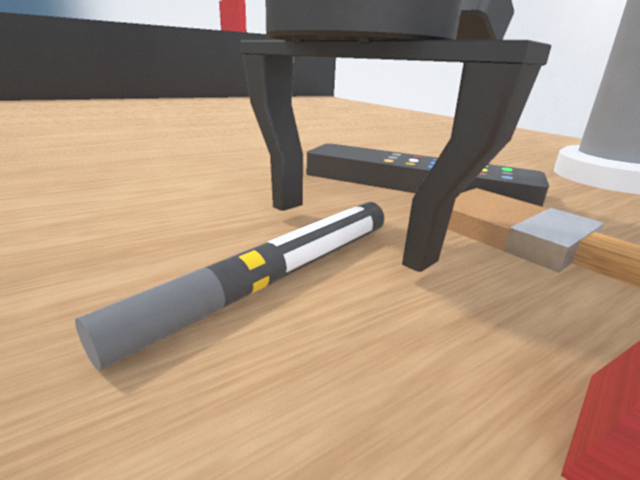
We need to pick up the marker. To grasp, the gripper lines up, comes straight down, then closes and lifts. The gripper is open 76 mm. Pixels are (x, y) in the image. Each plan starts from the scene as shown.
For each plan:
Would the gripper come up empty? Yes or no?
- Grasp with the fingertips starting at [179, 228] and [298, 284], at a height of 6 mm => Yes
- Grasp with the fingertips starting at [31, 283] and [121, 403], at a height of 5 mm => Yes
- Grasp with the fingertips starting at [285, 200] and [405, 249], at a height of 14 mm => Yes
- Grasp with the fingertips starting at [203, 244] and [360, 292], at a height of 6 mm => Yes
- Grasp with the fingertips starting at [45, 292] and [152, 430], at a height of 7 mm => No
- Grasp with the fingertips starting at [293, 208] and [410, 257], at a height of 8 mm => No
